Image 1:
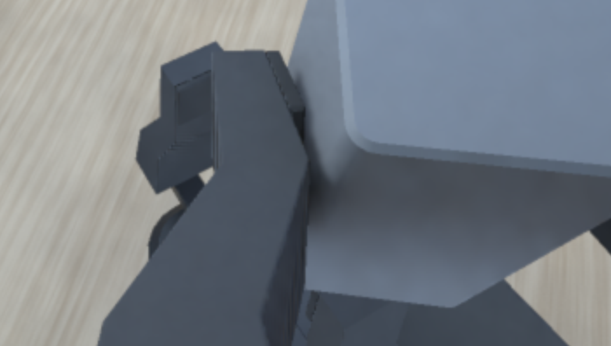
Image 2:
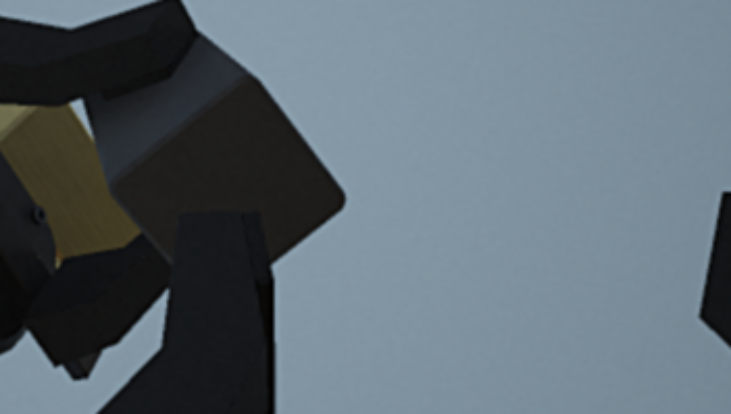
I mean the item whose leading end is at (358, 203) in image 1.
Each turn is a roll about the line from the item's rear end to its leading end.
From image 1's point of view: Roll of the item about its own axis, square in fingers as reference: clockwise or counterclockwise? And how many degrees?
Clockwise, 8 degrees
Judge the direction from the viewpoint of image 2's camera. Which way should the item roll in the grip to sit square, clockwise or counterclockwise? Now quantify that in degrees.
Clockwise, 8 degrees
